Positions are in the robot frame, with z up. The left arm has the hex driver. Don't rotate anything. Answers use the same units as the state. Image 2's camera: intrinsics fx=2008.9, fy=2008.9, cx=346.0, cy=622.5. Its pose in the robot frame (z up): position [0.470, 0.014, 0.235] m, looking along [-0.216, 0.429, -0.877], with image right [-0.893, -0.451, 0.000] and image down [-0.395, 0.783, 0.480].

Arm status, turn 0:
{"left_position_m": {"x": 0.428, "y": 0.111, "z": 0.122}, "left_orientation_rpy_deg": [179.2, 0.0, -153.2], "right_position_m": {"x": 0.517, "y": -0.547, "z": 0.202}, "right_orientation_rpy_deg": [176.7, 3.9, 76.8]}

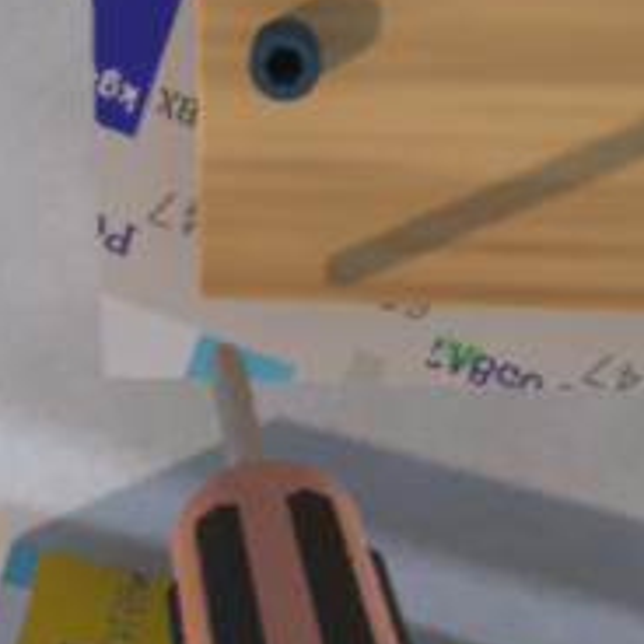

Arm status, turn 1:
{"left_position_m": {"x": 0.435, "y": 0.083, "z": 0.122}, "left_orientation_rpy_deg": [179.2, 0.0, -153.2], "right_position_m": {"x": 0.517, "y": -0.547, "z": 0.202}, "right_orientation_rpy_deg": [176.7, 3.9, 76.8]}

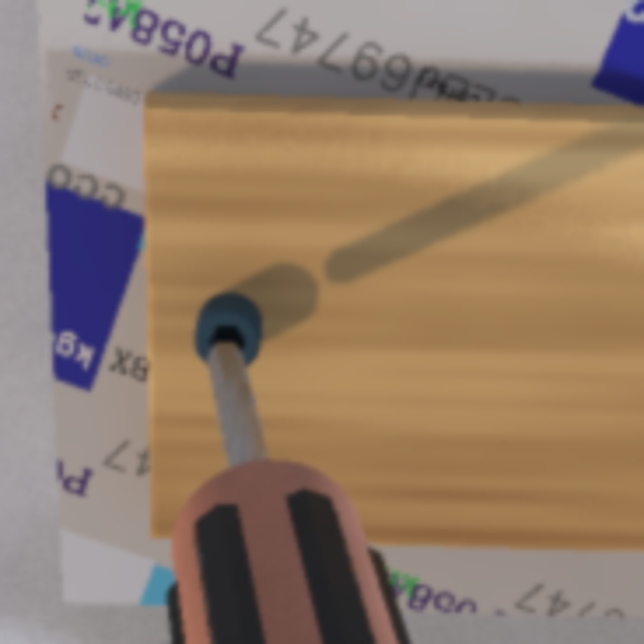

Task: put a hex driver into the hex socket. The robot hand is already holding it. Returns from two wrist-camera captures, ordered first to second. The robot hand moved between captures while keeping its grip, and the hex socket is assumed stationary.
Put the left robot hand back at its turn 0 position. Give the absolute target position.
{"x": 0.428, "y": 0.111, "z": 0.122}

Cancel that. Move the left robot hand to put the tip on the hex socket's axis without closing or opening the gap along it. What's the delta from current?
{"x": 0.000, "y": 0.000, "z": 0.000}
